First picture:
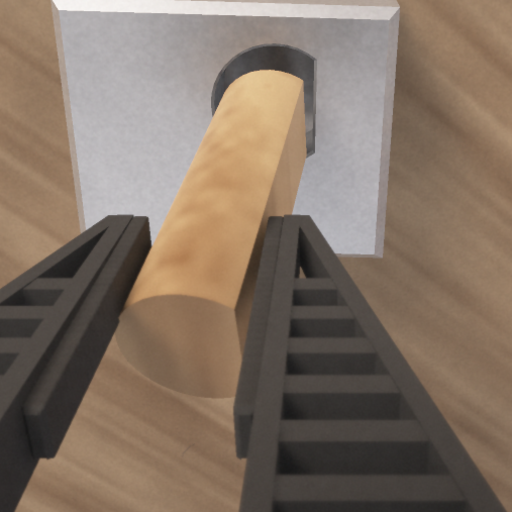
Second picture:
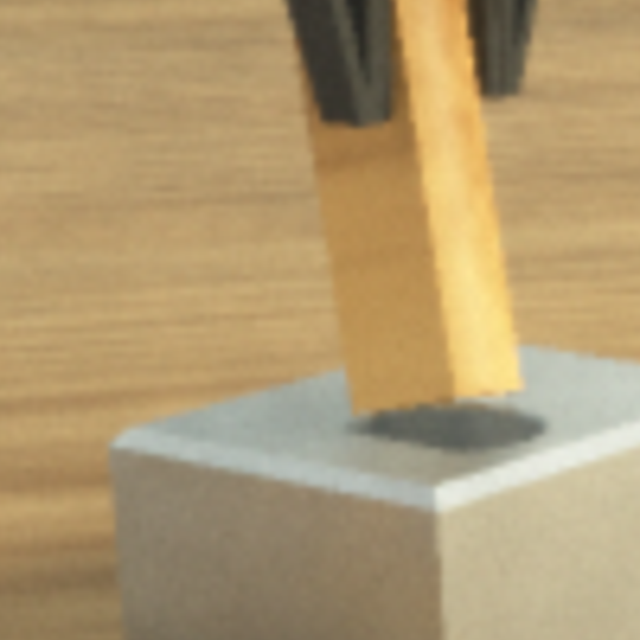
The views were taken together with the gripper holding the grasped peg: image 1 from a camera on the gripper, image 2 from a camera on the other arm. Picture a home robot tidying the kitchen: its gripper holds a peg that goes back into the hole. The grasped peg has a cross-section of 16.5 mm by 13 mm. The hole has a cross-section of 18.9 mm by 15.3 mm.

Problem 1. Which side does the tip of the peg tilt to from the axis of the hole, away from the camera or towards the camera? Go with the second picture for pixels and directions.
towards
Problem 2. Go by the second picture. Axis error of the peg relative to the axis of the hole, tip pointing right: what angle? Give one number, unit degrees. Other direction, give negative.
6
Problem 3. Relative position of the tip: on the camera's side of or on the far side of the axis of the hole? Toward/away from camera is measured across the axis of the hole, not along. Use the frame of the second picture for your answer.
far side
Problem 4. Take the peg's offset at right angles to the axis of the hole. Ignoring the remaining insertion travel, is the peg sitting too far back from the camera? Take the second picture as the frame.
Yes.
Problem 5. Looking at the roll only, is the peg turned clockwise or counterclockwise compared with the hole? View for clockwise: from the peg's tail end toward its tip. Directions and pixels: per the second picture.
counterclockwise
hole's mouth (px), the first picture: (275, 106)
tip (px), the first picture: (274, 117)
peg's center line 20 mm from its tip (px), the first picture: (244, 204)
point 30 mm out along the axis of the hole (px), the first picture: (254, 192)
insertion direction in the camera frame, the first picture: [0.00, -0.38, 0.92]
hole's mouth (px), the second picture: (445, 428)
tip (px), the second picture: (436, 402)
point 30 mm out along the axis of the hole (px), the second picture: (430, 114)
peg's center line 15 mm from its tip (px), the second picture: (412, 246)
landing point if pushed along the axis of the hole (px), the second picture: (438, 426)
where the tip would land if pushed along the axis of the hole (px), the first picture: (275, 112)
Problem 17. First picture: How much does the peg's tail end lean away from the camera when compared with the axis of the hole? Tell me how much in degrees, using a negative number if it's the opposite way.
15
